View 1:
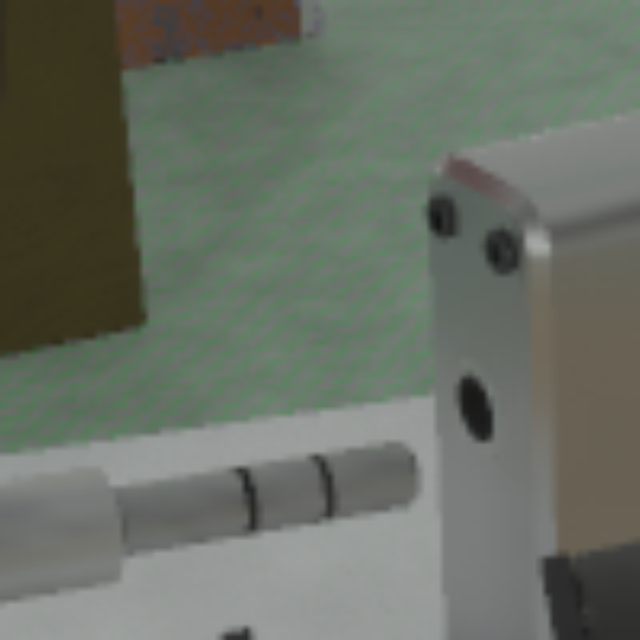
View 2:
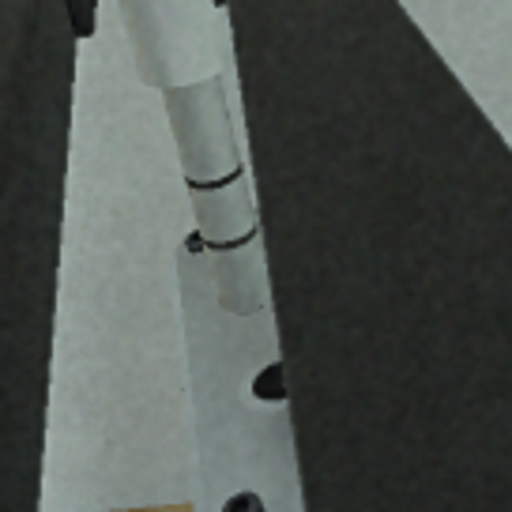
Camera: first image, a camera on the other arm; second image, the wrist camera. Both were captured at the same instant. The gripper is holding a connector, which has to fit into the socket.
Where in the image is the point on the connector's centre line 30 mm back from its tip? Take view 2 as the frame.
[185, 61]
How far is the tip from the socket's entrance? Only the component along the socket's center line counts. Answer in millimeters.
7.7 mm
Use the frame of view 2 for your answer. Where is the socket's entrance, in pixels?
[281, 380]
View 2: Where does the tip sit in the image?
[247, 301]
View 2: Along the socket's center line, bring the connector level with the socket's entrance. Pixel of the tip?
[269, 359]
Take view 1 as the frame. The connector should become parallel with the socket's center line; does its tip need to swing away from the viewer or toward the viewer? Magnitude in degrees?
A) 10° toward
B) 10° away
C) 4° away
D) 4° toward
C
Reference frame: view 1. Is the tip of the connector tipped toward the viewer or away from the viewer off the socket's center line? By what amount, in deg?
Toward, 4°
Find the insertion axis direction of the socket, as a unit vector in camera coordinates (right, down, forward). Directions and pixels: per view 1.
[0.86, -0.27, 0.44]
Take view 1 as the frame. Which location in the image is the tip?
[411, 472]
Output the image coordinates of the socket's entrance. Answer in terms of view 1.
[476, 408]
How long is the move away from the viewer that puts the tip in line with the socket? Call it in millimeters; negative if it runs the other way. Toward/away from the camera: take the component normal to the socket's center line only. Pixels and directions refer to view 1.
-1.5
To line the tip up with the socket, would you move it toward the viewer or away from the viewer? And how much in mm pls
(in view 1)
Toward, 1.5 mm
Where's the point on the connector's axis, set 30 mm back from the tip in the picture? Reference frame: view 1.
[105, 524]
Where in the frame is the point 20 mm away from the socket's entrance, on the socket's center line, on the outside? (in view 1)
[288, 461]
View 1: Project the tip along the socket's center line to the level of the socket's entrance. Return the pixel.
[481, 452]
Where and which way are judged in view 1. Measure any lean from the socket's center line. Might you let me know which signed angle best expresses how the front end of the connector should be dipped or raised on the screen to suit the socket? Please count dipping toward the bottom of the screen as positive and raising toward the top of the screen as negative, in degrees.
-6°
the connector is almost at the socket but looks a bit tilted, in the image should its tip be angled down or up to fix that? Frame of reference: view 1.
its tip should be angled up.
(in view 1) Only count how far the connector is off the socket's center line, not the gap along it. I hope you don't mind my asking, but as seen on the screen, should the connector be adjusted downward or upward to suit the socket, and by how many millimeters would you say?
Upward, 4.1 mm
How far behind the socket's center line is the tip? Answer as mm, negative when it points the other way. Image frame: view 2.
4.4
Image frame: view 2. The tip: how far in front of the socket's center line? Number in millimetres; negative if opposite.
-4.4
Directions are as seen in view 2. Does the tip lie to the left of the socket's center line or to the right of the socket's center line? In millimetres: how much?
Left, 0.3 mm
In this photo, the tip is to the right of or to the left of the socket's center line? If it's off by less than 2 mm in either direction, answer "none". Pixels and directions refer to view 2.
none
